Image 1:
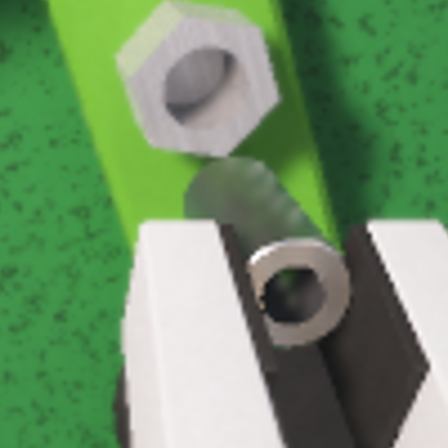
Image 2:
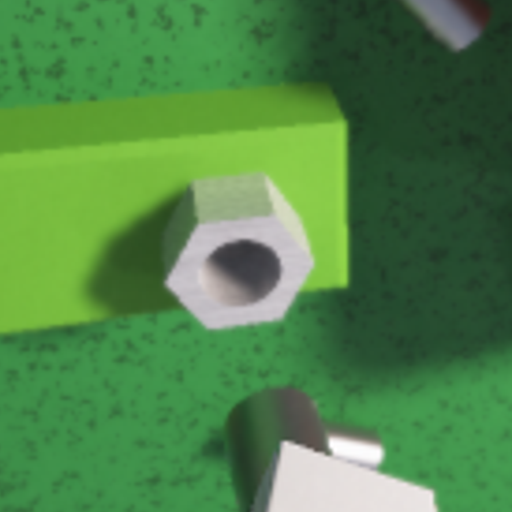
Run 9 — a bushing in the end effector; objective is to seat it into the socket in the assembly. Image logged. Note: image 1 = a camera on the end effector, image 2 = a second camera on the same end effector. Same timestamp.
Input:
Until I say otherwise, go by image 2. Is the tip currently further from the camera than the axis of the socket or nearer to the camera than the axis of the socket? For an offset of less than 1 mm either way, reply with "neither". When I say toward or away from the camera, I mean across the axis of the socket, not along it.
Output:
nearer

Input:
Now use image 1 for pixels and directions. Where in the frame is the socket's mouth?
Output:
(205, 89)

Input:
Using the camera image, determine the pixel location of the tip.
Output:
(231, 202)

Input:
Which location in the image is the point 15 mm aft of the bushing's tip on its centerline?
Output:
(261, 248)

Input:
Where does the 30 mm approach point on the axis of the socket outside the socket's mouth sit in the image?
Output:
(262, 152)

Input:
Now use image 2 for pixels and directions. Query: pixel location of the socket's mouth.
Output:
(241, 273)

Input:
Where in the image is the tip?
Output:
(271, 425)

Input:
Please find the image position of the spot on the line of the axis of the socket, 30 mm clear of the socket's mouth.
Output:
(267, 408)

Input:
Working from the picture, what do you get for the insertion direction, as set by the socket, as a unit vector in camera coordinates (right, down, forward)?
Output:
[-0.27, -0.47, 0.84]

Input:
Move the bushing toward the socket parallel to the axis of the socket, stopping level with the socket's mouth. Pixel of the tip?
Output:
(235, 238)

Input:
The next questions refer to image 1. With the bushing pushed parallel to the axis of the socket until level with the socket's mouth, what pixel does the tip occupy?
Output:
(163, 108)

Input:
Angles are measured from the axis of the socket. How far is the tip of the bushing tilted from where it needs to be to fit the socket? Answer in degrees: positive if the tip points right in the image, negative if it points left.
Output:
+2.8°

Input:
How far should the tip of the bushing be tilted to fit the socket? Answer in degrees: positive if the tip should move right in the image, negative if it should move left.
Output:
-2.8°

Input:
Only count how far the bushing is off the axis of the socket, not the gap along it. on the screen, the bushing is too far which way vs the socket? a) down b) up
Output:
a

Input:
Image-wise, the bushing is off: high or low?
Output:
Low
